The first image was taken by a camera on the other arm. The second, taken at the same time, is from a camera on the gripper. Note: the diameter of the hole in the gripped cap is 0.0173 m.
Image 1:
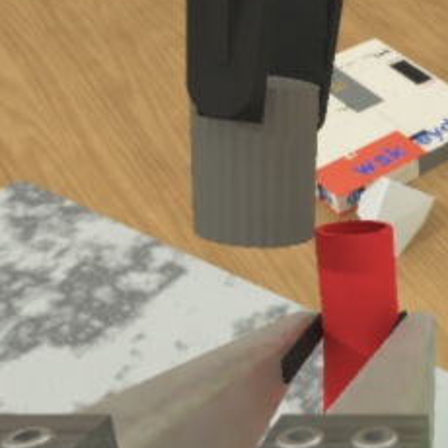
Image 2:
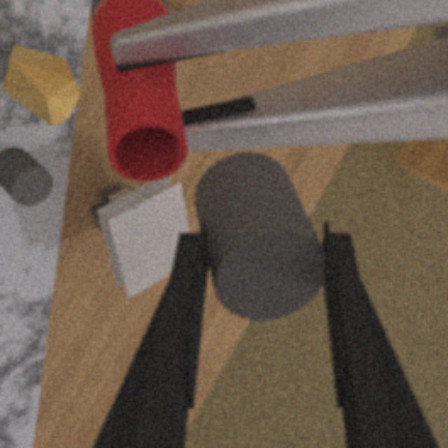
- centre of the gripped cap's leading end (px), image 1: [255, 231]
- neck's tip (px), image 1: [353, 227]
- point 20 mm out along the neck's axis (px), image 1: [345, 130]
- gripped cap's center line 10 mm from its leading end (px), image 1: [255, 179]
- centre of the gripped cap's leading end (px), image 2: [243, 194]
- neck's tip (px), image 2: [148, 152]
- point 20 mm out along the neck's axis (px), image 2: [156, 219]
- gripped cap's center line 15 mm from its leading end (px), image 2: [257, 235]
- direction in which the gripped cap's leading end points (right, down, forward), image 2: [-0.23, -0.48, 0.85]
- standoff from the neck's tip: 3.1 mm
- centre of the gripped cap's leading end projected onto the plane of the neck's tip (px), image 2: [240, 184]
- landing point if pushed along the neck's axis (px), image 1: [257, 247]

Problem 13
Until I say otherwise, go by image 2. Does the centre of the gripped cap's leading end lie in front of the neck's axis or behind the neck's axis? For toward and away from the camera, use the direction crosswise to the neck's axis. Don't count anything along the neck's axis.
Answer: behind

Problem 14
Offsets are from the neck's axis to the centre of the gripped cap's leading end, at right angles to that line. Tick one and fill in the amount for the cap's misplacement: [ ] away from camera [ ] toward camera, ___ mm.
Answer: Away from camera, 14.2 mm

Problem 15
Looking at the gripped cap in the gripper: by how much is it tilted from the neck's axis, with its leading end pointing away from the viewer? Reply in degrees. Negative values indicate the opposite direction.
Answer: 8

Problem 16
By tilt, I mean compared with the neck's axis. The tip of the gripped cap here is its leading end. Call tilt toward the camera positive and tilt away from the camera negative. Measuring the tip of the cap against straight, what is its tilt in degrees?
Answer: -8°
